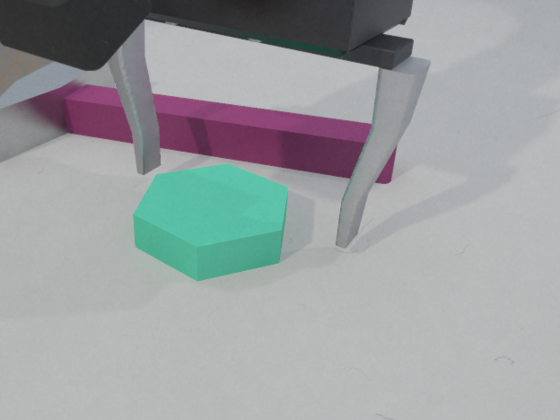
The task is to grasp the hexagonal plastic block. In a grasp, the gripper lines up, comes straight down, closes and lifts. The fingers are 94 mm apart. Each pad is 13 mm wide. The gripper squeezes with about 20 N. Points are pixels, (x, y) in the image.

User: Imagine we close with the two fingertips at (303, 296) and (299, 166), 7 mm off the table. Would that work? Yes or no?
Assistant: No
